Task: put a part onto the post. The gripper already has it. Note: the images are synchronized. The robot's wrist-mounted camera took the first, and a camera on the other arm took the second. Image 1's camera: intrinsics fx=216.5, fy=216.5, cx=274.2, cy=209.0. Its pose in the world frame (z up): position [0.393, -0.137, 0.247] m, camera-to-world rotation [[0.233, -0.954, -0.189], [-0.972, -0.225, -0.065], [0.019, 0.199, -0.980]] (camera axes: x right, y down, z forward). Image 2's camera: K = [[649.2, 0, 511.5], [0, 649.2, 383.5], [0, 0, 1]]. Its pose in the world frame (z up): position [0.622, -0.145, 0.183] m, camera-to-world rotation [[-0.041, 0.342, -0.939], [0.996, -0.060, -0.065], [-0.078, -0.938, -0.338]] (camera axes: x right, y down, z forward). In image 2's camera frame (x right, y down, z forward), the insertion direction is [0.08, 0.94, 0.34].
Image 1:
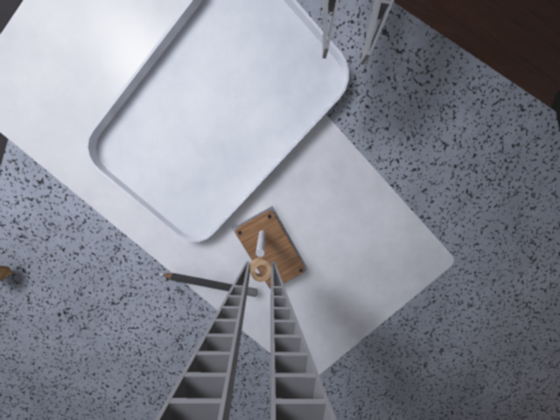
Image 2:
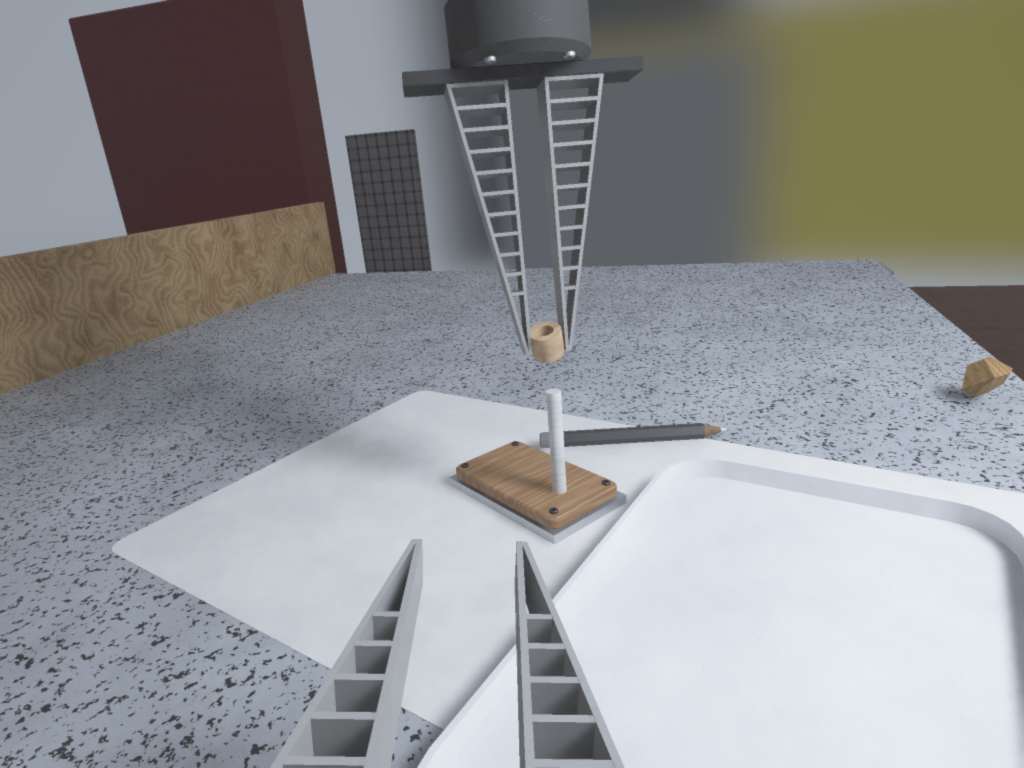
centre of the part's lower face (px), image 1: [259, 267]
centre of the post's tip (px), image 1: [260, 253]
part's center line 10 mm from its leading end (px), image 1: [260, 270]
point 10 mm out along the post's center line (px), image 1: [259, 257]
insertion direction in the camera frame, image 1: [-0.02, -0.20, 0.98]
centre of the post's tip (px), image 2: [553, 391]
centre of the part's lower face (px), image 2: [548, 353]
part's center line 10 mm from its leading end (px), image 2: [545, 337]
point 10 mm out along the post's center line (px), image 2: [552, 372]
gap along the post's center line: 18.4 mm
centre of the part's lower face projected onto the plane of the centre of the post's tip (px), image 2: [551, 388]
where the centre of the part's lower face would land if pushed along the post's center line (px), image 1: [260, 258]
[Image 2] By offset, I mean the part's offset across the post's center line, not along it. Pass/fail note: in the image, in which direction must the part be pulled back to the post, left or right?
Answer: Right
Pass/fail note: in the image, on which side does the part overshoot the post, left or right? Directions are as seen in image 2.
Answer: Left
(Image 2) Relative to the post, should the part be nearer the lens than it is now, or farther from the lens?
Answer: Nearer
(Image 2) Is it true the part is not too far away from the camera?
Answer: No
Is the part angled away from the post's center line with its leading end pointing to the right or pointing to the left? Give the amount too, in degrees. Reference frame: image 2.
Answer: right, 6 degrees
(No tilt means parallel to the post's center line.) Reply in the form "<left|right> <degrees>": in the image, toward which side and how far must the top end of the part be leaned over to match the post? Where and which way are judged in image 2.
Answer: right 6
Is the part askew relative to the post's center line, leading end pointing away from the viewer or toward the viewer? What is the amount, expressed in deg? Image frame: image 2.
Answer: away, 18 degrees
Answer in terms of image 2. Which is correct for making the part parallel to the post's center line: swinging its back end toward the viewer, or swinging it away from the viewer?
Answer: away
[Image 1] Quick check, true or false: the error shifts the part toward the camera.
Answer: False
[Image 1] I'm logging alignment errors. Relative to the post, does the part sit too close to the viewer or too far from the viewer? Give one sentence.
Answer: It sits too far from the viewer.
